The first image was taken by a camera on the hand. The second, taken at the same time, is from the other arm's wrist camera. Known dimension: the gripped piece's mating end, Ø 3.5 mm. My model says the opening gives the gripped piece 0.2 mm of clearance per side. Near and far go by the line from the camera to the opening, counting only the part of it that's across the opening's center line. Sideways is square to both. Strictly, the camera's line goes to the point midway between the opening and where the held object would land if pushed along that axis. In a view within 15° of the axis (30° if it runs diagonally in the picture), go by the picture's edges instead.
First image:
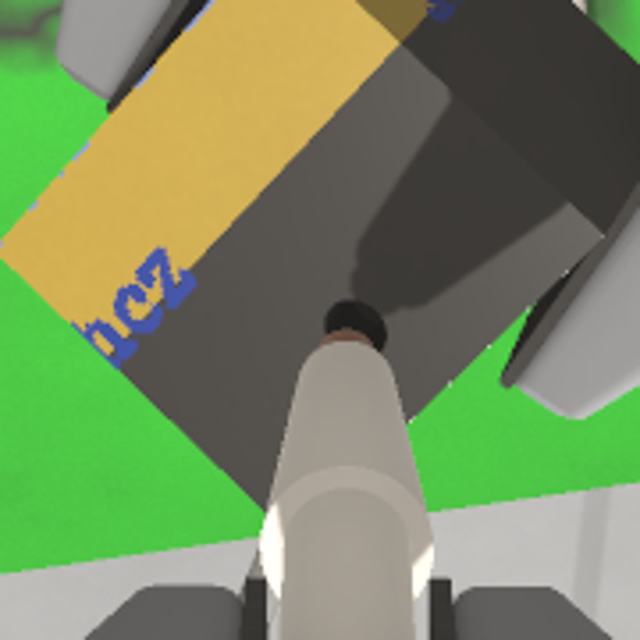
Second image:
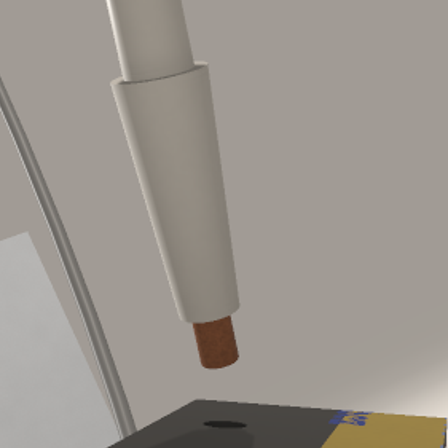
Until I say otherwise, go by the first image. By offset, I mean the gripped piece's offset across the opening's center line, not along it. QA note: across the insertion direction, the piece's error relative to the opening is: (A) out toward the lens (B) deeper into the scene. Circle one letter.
A
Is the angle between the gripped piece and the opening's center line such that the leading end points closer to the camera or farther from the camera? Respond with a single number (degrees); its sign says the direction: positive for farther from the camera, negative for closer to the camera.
18
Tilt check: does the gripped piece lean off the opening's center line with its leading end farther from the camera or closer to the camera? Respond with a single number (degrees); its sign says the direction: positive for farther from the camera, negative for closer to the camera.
18
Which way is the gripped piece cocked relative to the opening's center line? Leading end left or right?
Left
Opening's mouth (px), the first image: (355, 330)
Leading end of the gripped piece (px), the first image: (346, 356)
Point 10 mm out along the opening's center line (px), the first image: (296, 405)
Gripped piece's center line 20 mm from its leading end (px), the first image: (346, 492)
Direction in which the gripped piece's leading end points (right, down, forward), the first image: [0.03, -0.17, 0.98]
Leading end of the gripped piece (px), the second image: (220, 361)
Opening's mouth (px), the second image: (225, 424)
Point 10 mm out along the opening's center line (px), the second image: (230, 316)
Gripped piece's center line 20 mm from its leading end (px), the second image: (175, 149)
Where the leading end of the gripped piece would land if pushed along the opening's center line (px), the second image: (216, 427)
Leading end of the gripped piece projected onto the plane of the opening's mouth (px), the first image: (380, 312)
